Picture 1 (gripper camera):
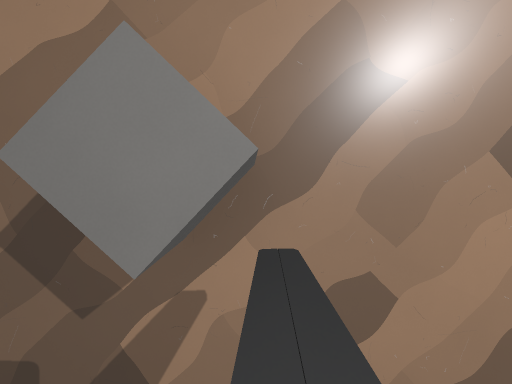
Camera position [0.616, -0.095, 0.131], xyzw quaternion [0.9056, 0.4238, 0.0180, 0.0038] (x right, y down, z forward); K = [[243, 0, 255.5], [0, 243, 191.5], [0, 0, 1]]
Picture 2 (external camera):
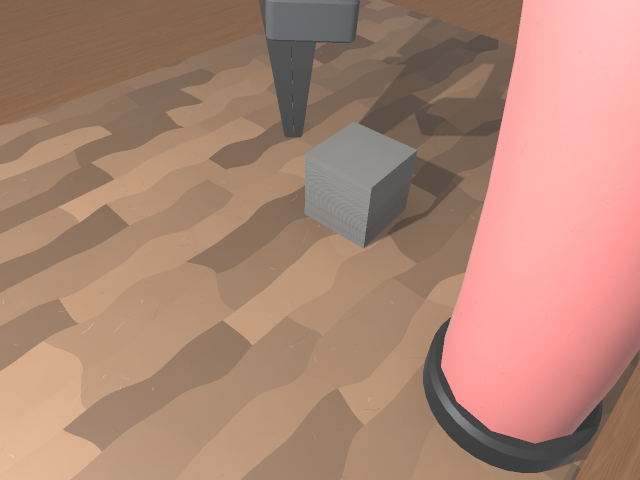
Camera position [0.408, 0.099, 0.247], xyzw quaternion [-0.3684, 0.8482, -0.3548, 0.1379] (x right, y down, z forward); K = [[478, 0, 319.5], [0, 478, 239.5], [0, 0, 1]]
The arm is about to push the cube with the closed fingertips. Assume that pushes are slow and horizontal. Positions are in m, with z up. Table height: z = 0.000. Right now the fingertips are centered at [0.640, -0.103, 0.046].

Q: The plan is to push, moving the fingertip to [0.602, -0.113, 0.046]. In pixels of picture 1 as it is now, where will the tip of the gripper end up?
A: [184, 188]

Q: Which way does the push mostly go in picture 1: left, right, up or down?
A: left

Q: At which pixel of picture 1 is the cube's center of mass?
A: [161, 161]

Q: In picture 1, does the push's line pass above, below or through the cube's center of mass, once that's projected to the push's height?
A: Through it

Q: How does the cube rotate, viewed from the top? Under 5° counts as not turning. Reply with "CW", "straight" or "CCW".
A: straight

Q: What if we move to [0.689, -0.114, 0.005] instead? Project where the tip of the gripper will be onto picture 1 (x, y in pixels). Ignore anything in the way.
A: [311, 315]

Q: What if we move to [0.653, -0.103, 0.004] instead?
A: [284, 249]

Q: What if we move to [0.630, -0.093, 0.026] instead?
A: [274, 208]

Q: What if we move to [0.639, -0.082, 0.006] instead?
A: [298, 204]

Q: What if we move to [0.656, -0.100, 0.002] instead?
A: [290, 250]

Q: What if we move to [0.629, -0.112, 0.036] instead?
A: [238, 238]

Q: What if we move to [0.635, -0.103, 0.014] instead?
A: [263, 227]
